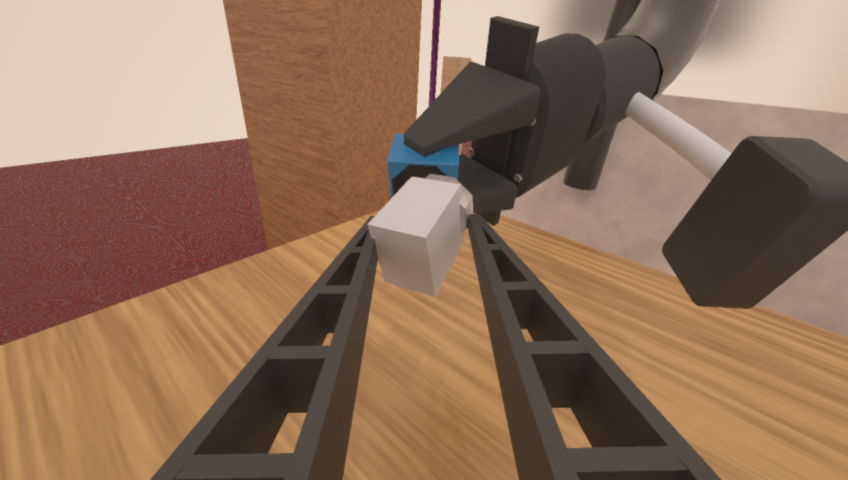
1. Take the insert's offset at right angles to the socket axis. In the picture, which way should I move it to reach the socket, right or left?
left
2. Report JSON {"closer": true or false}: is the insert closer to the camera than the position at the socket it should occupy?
{"closer": true}
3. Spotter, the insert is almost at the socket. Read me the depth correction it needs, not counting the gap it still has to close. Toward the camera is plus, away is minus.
-4 mm
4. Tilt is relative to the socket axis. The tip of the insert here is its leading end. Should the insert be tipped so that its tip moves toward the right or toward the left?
Its tip should move toward the left.
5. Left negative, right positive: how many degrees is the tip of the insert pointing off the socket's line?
21°
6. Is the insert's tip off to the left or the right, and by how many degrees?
The right, 21°
